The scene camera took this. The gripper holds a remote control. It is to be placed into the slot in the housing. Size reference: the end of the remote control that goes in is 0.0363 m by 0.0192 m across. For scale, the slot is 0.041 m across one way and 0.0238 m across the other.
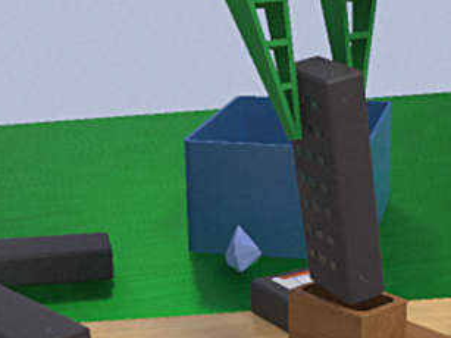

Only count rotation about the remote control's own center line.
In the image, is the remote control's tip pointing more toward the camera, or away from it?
Away
